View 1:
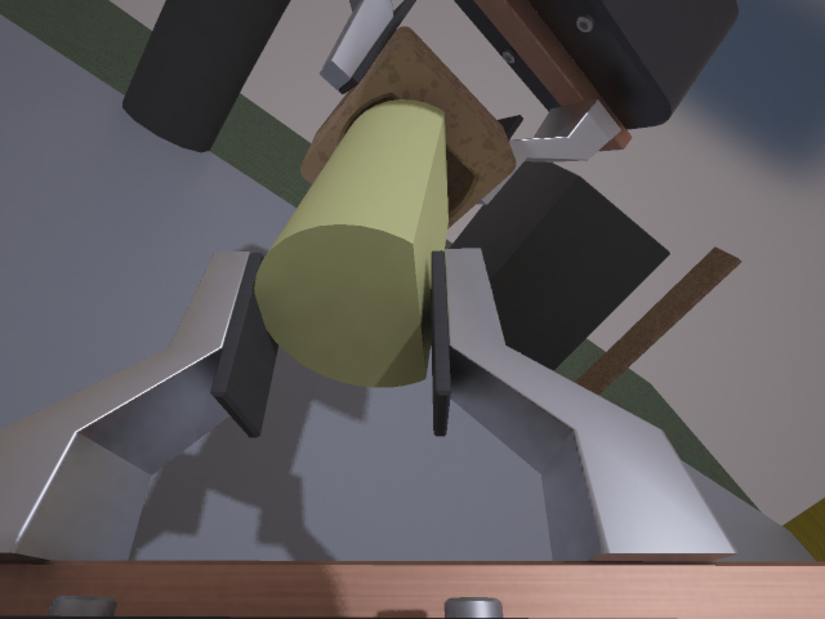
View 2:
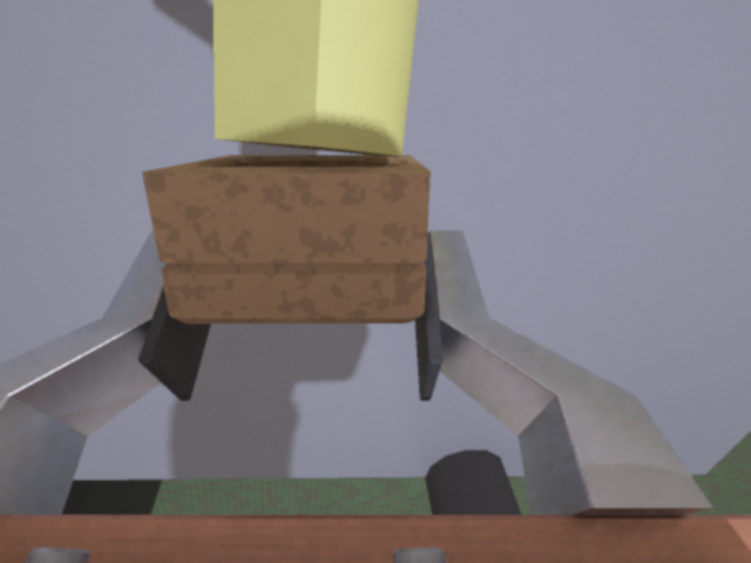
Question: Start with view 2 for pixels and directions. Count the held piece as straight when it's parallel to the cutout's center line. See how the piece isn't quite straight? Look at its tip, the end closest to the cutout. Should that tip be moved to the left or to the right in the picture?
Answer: Right
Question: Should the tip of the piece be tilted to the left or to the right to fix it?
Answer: The tip should be tilted to the right.
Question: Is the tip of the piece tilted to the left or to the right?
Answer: The tip is tilted to the left.
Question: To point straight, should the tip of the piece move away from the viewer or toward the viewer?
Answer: away
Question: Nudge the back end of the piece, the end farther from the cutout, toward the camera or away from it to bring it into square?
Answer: Toward the camera
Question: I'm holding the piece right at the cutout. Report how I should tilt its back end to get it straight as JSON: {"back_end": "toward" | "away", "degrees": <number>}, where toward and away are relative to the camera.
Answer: {"back_end": "toward", "degrees": 4}
